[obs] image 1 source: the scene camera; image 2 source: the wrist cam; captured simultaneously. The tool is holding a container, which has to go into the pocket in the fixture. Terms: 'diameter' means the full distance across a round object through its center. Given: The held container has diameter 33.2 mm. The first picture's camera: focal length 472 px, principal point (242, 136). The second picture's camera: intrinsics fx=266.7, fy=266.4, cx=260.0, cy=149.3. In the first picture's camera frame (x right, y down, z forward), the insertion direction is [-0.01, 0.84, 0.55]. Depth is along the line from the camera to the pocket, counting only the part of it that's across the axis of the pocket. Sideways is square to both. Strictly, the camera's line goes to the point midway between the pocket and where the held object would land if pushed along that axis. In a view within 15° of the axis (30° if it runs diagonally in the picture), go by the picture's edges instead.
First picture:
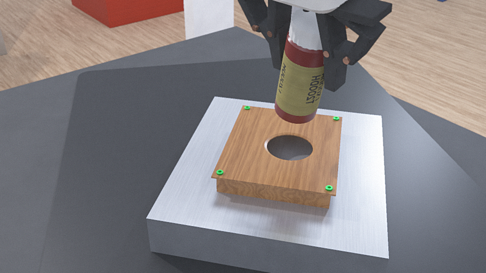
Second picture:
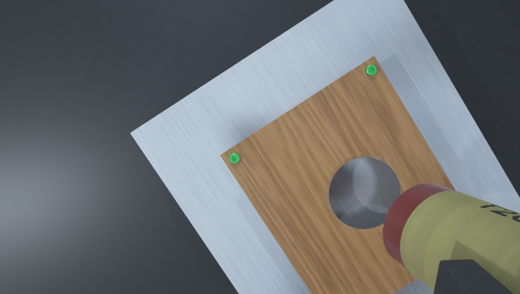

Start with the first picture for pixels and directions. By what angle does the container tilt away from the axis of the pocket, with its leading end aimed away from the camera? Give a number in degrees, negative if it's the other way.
14.0

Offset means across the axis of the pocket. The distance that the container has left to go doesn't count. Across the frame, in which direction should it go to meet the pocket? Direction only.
left

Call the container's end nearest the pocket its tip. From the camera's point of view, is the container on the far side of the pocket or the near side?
The near side

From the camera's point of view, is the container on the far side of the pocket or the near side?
The near side

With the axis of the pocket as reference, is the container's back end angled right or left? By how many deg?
5.7° right

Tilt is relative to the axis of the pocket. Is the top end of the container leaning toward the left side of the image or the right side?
Right side
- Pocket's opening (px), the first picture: (289, 146)
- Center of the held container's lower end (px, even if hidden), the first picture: (295, 110)
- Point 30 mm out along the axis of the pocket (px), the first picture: (292, 115)
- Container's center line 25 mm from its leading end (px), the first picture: (300, 86)
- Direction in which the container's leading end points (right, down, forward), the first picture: [-0.08, 0.67, 0.74]
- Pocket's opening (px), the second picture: (365, 194)
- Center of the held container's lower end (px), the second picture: (416, 222)
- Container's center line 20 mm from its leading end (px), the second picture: (466, 250)
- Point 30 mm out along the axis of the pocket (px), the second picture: (395, 210)
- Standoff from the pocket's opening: 37.6 mm
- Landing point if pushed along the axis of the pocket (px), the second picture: (373, 198)
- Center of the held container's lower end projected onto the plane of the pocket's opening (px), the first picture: (291, 149)
